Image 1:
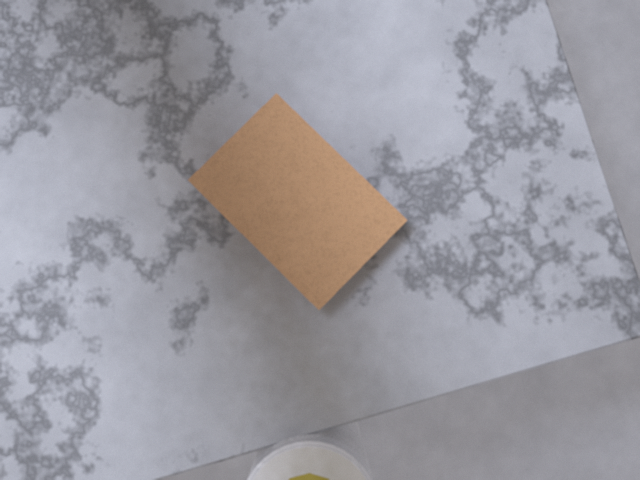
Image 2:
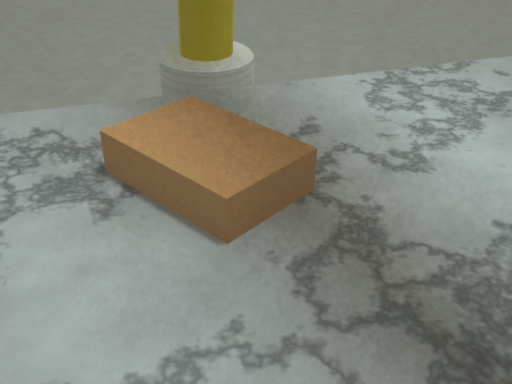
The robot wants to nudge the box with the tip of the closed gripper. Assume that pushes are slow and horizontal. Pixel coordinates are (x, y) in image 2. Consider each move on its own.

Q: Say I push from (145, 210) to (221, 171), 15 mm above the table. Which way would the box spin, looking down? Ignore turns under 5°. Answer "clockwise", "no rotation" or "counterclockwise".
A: counterclockwise

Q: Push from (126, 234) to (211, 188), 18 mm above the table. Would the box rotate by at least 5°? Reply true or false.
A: true

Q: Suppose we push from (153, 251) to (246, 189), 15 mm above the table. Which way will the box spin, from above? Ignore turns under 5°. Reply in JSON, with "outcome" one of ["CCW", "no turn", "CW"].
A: {"outcome": "CCW"}

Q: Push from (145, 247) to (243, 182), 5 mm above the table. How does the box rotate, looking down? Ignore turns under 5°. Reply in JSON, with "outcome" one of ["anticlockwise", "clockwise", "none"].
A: {"outcome": "anticlockwise"}

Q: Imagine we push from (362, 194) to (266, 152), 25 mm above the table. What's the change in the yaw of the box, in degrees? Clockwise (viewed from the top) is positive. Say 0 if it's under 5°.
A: -14
